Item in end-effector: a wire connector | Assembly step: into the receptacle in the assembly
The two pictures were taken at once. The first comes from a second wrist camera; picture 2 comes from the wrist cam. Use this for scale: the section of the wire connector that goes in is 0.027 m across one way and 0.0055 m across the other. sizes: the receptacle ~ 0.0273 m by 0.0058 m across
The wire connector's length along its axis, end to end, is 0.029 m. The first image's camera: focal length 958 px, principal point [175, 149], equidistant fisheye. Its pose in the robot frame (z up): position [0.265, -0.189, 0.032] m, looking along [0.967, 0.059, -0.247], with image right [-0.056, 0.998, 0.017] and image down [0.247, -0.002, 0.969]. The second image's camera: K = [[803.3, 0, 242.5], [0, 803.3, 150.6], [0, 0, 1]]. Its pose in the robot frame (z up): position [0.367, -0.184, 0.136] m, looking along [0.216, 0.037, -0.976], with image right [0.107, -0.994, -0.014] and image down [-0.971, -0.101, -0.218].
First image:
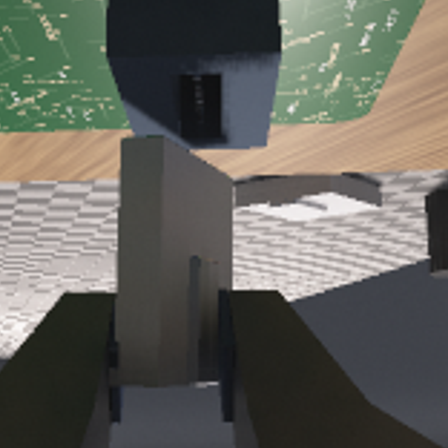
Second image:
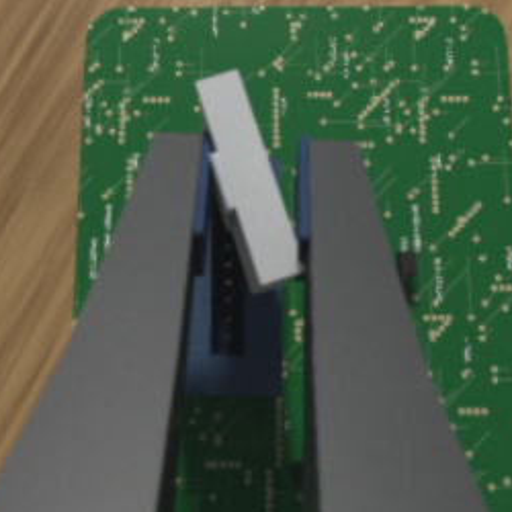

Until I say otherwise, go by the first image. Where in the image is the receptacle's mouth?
[199, 110]
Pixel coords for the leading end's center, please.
[182, 158]
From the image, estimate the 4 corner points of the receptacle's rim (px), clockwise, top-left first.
[169, 75], [222, 73], [223, 138], [180, 139]
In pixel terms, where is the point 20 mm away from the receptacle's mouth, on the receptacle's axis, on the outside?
[203, 274]
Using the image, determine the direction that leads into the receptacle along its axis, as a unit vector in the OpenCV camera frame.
[-0.02, -0.97, 0.25]
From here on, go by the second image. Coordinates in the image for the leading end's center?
[242, 211]
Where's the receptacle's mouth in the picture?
[228, 272]
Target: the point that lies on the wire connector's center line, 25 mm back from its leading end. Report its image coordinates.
[247, 180]
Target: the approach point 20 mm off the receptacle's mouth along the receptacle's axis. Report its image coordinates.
[223, 263]
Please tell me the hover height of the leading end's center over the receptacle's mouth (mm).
4 mm
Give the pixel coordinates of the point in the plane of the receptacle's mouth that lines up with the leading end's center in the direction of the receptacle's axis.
[243, 214]
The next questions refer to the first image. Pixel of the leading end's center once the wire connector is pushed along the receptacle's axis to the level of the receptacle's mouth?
[181, 132]
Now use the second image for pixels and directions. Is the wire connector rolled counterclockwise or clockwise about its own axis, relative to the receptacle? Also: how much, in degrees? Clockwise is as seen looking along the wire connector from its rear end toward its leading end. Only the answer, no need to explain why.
Counterclockwise, 18°
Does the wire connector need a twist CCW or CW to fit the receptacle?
It needs an 18° twist CW.
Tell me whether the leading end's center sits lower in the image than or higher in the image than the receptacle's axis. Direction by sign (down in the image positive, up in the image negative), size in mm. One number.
-10
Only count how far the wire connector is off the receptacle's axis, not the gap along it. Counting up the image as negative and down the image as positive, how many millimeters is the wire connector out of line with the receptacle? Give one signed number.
-10 mm
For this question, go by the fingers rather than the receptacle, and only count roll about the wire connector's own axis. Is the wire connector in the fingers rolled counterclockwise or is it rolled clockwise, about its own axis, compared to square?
Counterclockwise
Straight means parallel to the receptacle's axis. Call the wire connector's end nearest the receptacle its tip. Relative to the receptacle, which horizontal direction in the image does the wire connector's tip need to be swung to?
Right
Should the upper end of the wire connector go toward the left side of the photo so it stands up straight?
Yes
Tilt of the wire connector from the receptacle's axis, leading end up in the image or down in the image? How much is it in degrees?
Down, 2°
